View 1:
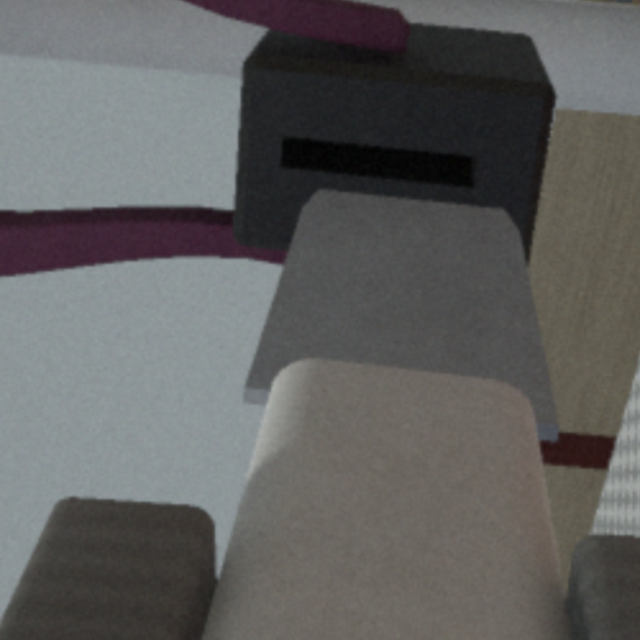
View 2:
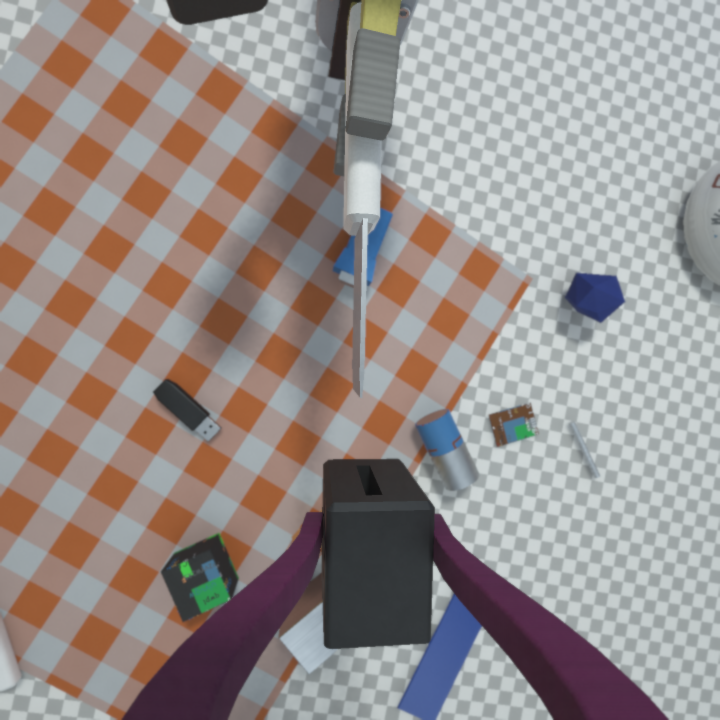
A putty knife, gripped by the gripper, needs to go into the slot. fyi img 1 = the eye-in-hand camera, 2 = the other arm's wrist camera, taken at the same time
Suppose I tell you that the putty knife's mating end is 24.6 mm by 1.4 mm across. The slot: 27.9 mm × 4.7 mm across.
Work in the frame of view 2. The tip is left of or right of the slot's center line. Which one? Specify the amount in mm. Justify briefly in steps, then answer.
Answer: Tip at (357, 393), slot at (368, 478)
Gap along the axis ≈ 26.1 mm
Pushed straight in, it lands at (355, 474)
Its miss has a component of 12.6 px left
Scale that way ≈ 3.17 px/mm
Offset = 12.6 / 3.17 = 4.0 mm
Answer: Left, 4.0 mm

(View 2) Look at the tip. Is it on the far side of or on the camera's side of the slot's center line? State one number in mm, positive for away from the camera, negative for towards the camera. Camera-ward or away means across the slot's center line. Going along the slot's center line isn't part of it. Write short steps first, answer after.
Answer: View 2: tip at (357, 393), slot at (368, 478)
View 1: tip at (410, 202), slot at (377, 162)
Let g be the gap along the axis, d the offset away from view 2's camera, and s the offset to the right in view 2
s ≈ -4.0 mm
In view 2 it looks 26.1 mm out along the axis: 0.95 g + 0.31 d = 26.1
In view 1 it looks 4.6 mm across the axis (right is positive): 1.0 d - 0.08 s = 4.6
Solving: g = 26.1 mm, d = 4.3 mm
Answer: 4.3

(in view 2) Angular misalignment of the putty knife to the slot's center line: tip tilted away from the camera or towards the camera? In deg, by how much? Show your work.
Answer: If it were straight, the putty knife would be seen about 83° from end-on
It's seen about 83° from end-on
Its tail end leans 83 - 83 = 0°
Answer: 0°

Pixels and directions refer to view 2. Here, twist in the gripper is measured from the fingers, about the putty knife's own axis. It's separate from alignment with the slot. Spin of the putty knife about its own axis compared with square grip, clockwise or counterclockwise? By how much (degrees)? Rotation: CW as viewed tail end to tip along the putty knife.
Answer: Clockwise, 4°
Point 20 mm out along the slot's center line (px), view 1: (370, 207)
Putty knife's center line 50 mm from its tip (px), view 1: (399, 405)
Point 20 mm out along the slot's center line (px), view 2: (369, 414)
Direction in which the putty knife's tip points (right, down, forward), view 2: [-0.02, 1.00, 0.05]
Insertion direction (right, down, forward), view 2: [-0.02, 1.00, 0.05]
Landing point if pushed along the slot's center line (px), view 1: (414, 142)

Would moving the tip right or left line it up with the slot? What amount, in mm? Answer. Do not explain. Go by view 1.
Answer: Left, 4.8 mm
